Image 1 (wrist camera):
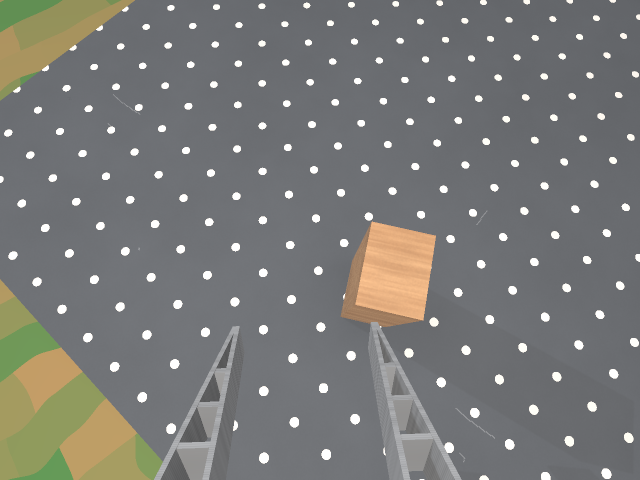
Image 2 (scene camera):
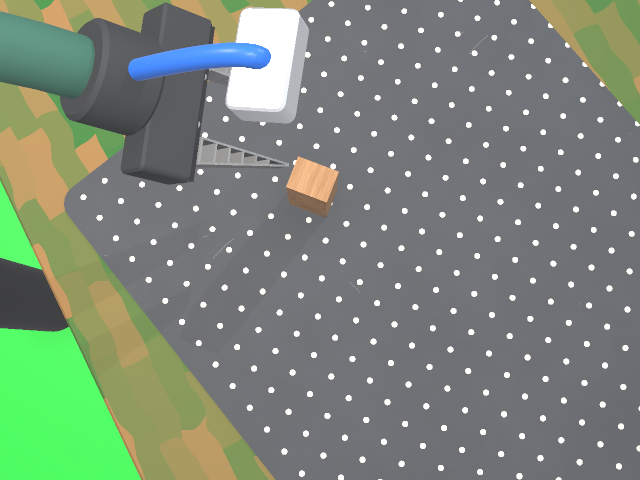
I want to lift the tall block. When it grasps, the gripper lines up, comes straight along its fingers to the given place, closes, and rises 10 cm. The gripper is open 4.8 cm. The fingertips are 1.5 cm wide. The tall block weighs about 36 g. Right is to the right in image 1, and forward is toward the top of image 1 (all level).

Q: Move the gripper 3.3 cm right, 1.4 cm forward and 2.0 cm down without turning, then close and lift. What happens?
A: It's held firmly, and lifts cleanly.
